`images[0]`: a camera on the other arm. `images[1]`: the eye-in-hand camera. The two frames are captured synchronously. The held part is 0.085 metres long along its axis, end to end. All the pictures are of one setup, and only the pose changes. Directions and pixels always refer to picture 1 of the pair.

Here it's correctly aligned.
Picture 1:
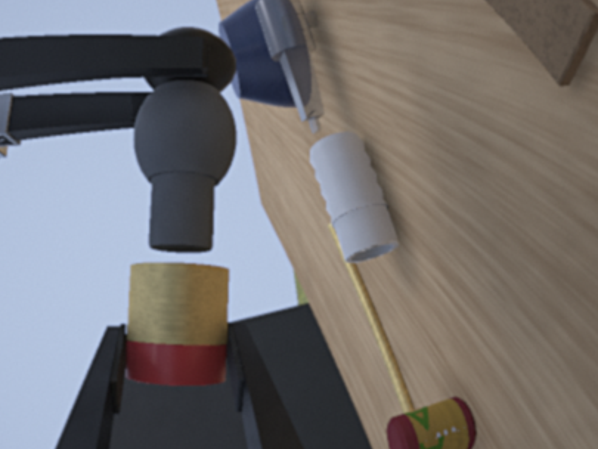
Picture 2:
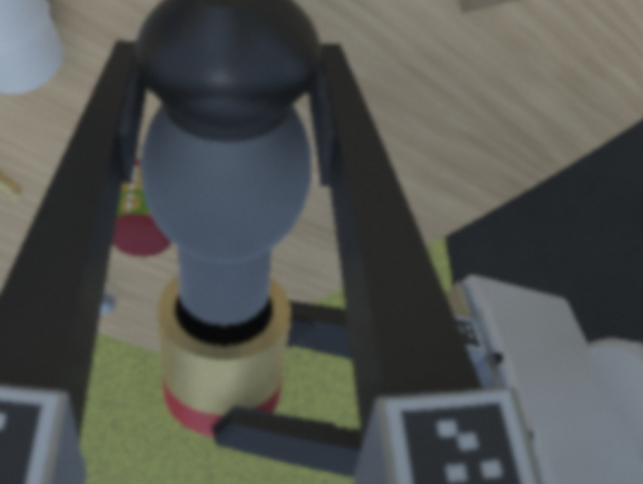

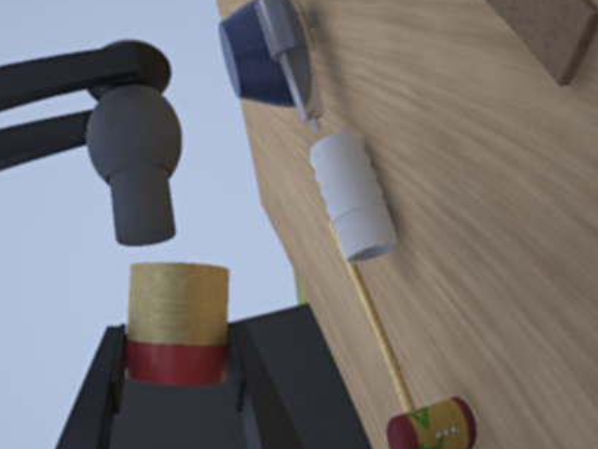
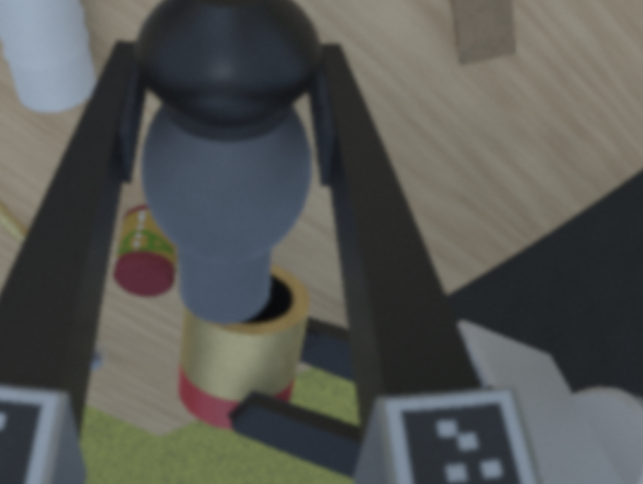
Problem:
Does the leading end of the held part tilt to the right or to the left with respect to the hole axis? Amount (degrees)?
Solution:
right, 10°

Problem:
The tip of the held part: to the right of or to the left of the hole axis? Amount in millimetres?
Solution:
left, 12 mm

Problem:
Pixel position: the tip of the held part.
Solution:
(146, 238)

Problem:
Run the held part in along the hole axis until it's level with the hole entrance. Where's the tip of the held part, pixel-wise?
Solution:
(144, 268)

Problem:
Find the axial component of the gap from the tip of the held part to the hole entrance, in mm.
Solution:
11 mm

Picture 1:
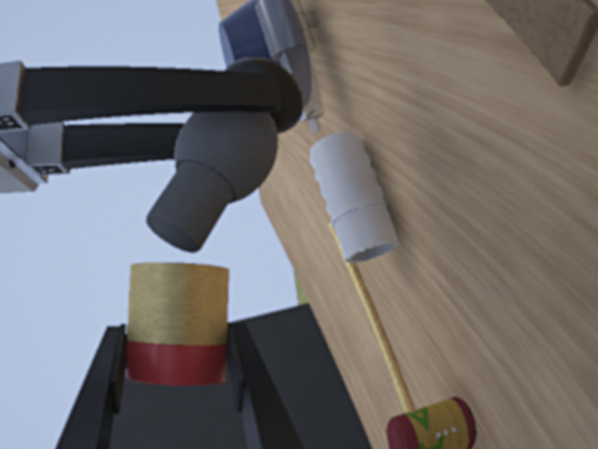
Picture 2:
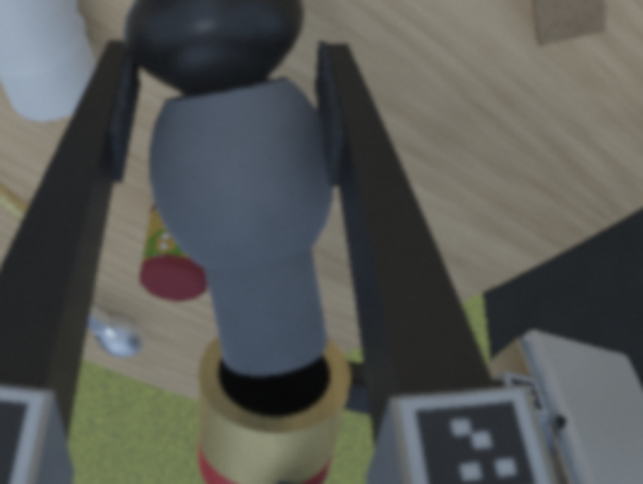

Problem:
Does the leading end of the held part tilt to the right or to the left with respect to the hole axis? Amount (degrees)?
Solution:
left, 28°

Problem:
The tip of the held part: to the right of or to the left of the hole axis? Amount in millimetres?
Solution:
left, 3 mm

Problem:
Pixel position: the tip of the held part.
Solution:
(171, 235)

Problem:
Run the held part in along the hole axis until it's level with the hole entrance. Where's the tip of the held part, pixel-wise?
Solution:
(170, 267)

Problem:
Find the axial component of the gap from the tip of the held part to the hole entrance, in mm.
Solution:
11 mm
